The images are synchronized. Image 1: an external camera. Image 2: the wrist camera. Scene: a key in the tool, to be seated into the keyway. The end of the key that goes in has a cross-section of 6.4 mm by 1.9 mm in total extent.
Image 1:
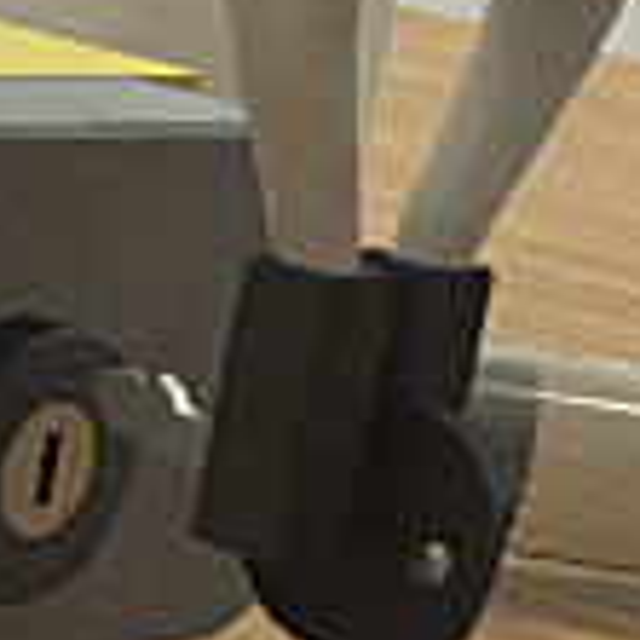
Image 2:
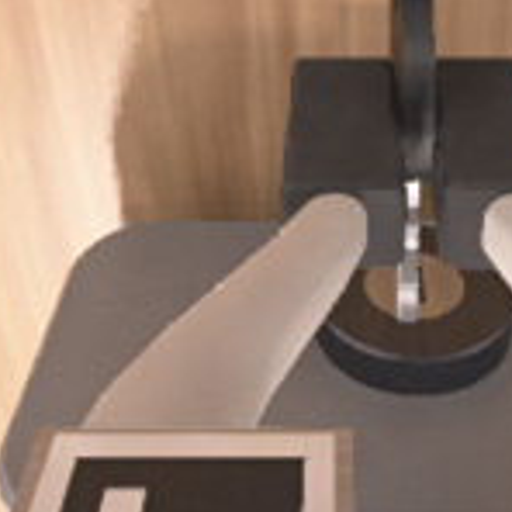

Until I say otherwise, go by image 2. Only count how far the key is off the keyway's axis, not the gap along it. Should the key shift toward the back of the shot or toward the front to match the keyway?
Toward the back

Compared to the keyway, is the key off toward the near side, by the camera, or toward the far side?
Toward the near side, 9.2 mm.

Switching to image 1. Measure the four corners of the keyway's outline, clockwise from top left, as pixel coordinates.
[45, 433], [62, 432], [49, 505], [32, 507]

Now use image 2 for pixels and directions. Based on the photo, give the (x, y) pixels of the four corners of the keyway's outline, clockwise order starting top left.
[403, 266], [421, 266], [425, 303], [406, 303]

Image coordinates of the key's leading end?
[406, 317]

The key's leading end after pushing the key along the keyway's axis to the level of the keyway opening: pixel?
[405, 336]

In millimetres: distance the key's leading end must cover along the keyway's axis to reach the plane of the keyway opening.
2.9 mm

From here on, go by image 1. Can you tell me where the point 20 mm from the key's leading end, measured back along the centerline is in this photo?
[271, 471]

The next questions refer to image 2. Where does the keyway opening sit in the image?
[413, 284]

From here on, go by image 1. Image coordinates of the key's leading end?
[101, 379]

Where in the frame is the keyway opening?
[47, 469]

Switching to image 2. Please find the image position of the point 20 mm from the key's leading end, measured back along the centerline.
[408, 159]

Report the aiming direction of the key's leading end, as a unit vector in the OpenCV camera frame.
[0.02, 0.94, 0.35]

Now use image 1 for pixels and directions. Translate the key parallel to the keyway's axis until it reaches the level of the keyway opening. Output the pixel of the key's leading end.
[76, 370]

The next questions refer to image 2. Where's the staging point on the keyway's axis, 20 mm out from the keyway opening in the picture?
[421, 151]

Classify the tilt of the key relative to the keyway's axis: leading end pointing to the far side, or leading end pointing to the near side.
near side

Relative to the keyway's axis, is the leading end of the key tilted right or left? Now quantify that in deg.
2.0° right

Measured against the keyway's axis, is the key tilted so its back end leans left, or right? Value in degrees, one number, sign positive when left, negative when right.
2.0
